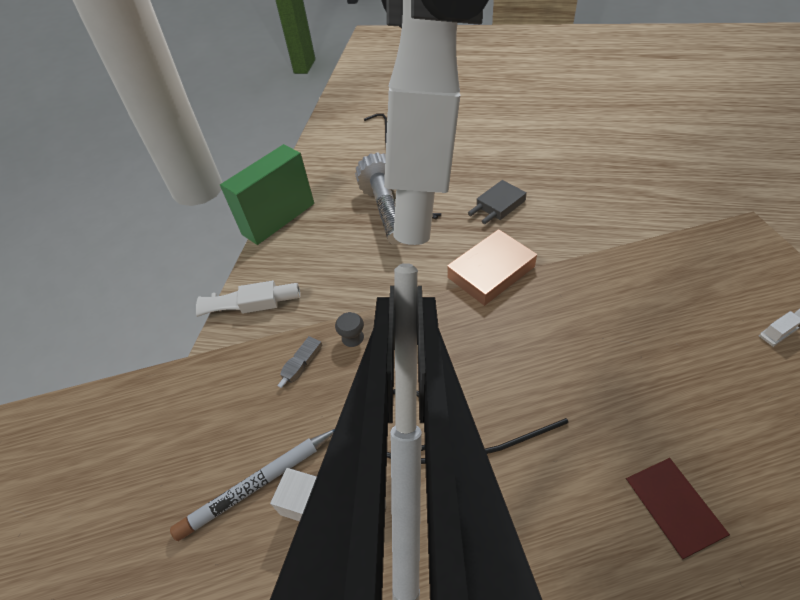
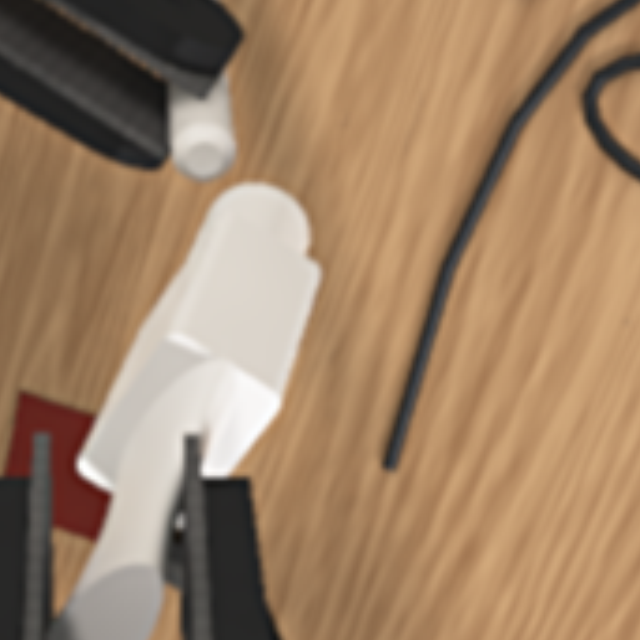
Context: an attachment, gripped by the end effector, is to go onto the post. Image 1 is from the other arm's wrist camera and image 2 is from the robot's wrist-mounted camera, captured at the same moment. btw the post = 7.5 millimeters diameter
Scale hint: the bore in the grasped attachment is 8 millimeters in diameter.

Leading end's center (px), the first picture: (411, 236)
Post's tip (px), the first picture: (406, 265)
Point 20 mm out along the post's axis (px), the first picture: (406, 202)
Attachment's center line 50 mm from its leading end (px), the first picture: (425, 71)
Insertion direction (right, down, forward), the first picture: [0.00, 0.93, 0.37]
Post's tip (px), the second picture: (204, 159)
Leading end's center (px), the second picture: (257, 230)
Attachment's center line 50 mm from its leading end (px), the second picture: (166, 458)
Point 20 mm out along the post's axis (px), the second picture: (211, 242)
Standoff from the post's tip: 7.3 mm
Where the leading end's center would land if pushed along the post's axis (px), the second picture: (253, 201)
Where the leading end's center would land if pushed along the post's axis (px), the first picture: (411, 258)
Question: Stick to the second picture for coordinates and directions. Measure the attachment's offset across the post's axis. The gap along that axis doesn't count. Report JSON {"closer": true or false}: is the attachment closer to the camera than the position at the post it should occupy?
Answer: {"closer": false}
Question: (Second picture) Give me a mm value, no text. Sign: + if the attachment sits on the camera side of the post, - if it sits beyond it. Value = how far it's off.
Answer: -6.2
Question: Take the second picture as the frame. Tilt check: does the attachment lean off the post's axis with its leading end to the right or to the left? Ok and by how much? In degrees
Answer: Right, 13 degrees
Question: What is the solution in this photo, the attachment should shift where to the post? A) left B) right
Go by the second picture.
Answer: A
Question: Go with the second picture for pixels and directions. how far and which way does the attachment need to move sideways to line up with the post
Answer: 5.3 mm left
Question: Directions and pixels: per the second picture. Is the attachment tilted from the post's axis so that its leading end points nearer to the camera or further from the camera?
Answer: Further
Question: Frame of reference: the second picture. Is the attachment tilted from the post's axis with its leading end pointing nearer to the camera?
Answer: No
